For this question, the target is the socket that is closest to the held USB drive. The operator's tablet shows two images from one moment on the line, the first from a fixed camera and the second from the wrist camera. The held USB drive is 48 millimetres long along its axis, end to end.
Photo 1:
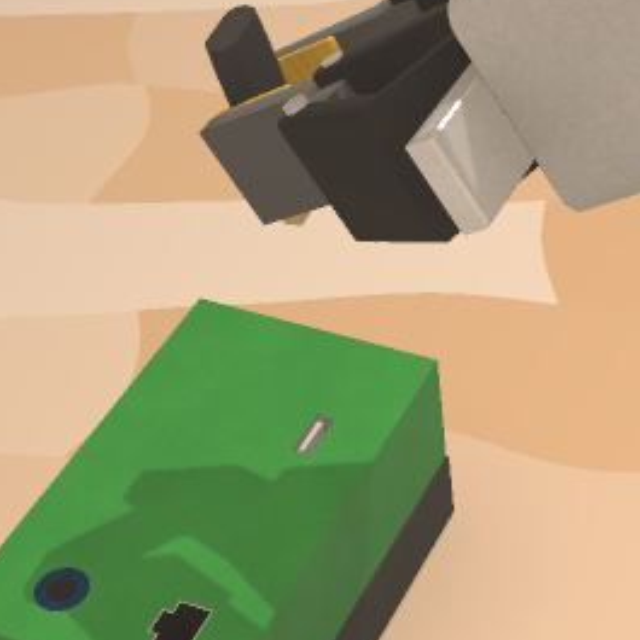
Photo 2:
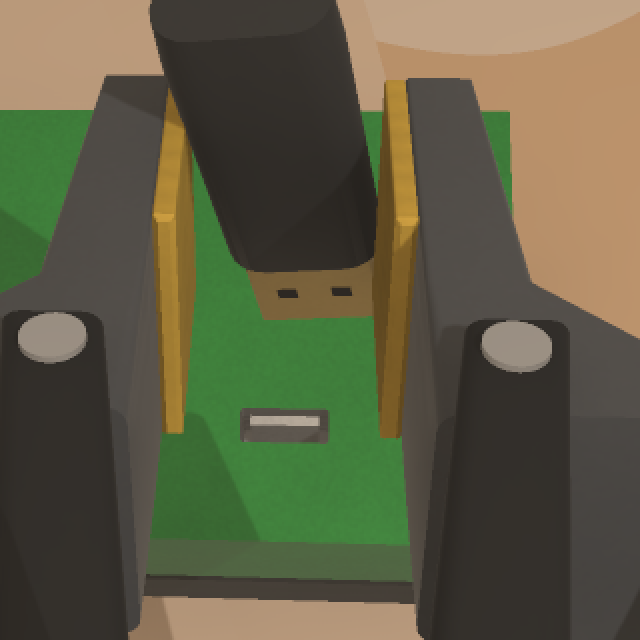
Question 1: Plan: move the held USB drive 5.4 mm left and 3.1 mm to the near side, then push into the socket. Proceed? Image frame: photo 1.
Not yet. Tilt the held USB drive's top 12 degrees right, pivoting on its tip. Then make that move, and guide it straight in.
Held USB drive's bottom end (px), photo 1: (305, 205)
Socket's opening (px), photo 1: (313, 434)
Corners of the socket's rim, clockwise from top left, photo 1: (316, 414), (335, 419), (310, 455), (291, 450)
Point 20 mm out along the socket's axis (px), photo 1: (304, 370)
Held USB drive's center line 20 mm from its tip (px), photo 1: (275, 134)
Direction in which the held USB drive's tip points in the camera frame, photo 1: [0.26, 0.73, 0.64]
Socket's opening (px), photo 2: (284, 425)
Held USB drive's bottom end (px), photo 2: (322, 299)
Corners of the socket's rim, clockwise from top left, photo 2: (240, 407), (329, 409), (328, 443), (239, 441)
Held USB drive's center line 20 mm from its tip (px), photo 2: (293, 195)
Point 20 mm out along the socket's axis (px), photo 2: (280, 386)
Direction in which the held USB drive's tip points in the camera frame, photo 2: [0.20, 0.49, 0.85]
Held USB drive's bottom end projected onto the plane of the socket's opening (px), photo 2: (323, 446)
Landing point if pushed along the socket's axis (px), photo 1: (335, 421)

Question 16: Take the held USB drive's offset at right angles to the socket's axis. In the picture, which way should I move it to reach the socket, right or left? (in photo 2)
left

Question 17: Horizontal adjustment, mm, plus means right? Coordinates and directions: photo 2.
-5.4 mm
